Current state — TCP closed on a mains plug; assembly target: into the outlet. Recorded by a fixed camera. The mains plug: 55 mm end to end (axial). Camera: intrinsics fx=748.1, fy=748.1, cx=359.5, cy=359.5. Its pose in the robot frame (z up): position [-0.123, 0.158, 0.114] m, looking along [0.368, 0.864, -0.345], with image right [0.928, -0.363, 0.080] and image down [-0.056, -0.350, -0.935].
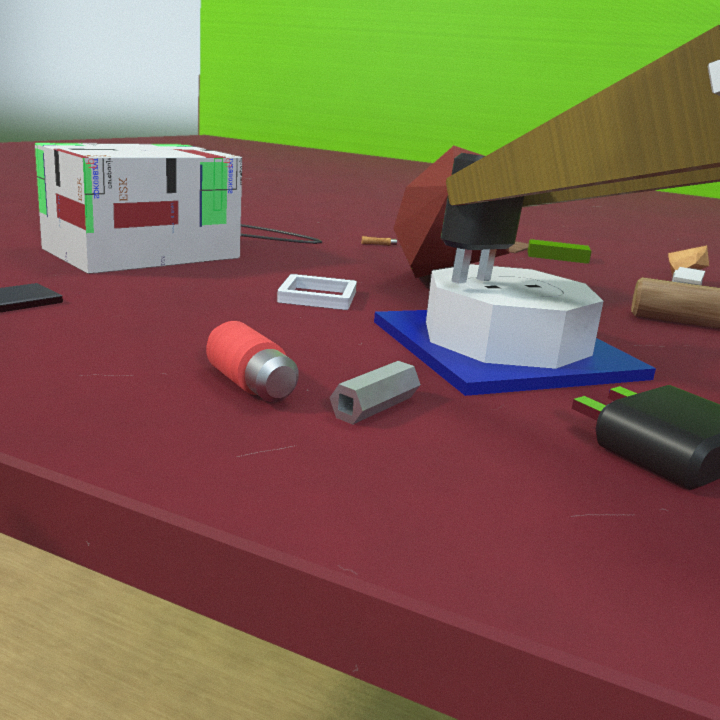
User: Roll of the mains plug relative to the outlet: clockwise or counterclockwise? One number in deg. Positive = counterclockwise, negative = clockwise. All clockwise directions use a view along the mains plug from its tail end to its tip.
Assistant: 29

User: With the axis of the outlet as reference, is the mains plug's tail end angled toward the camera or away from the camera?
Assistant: away

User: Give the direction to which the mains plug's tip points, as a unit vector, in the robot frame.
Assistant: [-0.08, -0.04, -1.00]

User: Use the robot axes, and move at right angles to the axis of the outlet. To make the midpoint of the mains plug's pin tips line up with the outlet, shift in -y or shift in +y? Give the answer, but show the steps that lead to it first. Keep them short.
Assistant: Move right ≈ 19.0 mm, along [0.84, -0.54, 0.00]
Move away from the camera ≈ 10.2 mm, along [0.54, 0.84, 0.00]
y: 19.0 × -0.54 + 10.2 × 0.84 = -1.7 mm
Answer: -y

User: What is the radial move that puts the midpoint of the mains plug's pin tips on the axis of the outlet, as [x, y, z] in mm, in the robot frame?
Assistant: [21.5, -1.7, 0.0]

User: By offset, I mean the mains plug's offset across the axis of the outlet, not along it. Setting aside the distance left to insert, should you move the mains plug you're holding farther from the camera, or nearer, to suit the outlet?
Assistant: Farther

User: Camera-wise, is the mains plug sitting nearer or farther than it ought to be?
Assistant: nearer

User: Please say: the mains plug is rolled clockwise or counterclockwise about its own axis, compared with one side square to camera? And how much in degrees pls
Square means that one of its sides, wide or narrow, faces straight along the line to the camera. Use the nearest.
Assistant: clockwise, 29°

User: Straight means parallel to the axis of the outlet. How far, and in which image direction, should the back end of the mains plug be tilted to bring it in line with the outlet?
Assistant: 3° to the left

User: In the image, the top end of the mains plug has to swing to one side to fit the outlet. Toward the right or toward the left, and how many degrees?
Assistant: Toward the left, 3°

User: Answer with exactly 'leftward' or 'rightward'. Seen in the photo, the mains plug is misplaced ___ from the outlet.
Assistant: leftward

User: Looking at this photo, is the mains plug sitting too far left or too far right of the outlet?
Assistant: It's sitting too far left.
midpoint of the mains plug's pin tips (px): (471,281)
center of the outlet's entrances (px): (513,286)
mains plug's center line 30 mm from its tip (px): (483,215)
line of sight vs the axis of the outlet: 77°
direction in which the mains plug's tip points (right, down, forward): [-0.14, 0.95, 0.28]
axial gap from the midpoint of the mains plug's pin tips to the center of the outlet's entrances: 2.3 mm
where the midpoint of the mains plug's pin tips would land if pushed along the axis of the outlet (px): (470,286)
